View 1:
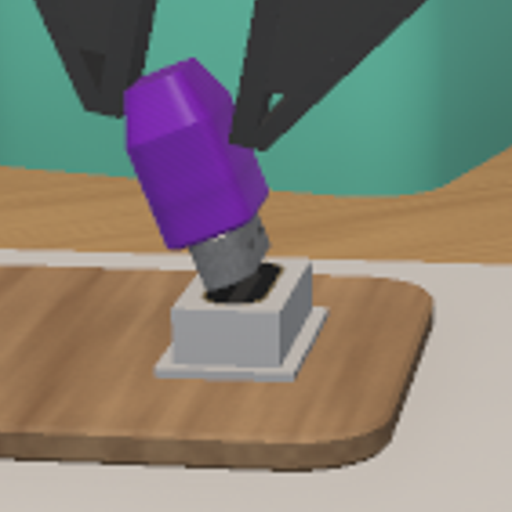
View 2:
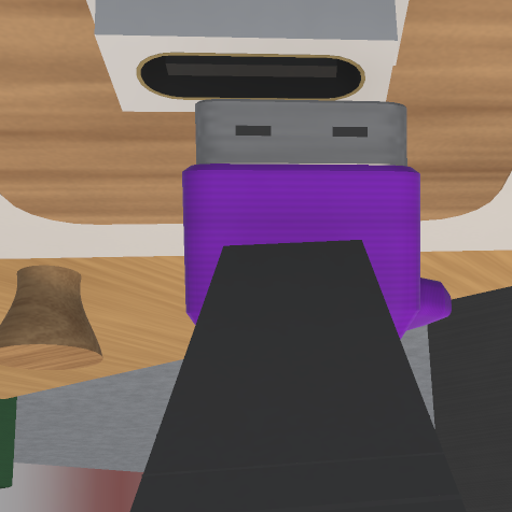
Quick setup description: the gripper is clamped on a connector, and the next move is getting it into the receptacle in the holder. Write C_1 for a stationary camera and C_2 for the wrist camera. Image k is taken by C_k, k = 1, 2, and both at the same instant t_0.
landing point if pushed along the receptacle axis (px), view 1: (239, 292)
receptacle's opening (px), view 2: (253, 77)
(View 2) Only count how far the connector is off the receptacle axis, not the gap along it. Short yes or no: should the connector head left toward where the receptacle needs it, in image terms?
Yes
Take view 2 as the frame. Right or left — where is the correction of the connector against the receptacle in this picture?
Left
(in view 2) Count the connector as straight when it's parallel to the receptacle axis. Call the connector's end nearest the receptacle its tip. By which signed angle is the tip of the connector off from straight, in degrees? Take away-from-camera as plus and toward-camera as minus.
-22°
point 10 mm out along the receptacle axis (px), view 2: (255, 170)
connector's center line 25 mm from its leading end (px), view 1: (162, 80)
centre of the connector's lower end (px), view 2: (302, 105)
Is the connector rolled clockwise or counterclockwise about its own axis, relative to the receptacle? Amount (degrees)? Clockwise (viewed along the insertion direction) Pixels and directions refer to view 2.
counterclockwise, 2°
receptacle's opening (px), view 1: (243, 282)
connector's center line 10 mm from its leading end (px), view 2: (303, 208)
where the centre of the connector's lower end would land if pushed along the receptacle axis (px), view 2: (301, 76)
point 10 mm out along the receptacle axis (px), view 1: (242, 205)
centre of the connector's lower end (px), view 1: (239, 268)
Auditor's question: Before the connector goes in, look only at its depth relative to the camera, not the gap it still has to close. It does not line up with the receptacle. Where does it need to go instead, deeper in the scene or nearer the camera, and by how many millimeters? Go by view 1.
Deeper in the scene, 4.6 mm
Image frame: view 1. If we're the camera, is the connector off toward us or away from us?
toward us
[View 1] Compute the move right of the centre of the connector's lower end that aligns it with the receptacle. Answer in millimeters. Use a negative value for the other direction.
0.5
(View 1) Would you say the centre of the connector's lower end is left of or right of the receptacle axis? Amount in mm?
left, 0.5 mm
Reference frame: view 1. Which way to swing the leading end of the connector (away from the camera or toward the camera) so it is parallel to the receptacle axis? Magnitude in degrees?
away, 5°
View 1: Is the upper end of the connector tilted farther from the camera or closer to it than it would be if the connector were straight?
farther
